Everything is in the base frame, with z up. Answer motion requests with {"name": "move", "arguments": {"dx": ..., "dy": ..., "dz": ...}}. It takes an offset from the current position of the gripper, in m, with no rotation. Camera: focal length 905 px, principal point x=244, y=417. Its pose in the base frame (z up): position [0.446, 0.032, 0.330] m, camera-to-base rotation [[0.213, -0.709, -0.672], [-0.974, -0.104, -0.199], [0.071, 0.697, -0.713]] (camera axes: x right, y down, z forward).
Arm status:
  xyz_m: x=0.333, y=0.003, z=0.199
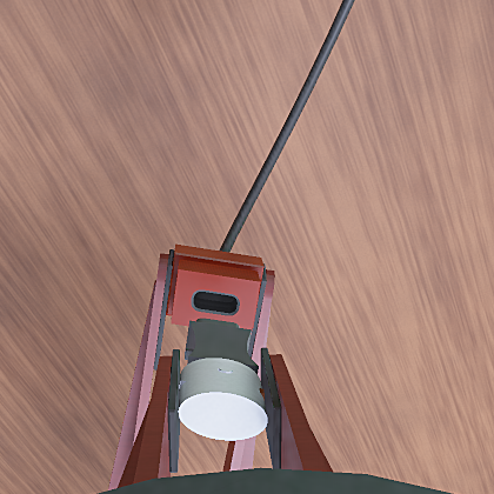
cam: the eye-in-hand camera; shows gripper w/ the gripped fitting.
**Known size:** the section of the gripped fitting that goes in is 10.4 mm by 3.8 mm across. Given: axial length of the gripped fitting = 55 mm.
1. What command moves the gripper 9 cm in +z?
{"name": "move", "arguments": {"dx": 0.000, "dy": 0.000, "dz": 0.090}}

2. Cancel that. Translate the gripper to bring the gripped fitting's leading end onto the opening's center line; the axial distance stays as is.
{"name": "move", "arguments": {"dx": 0.000, "dy": 0.000, "dz": 0.000}}
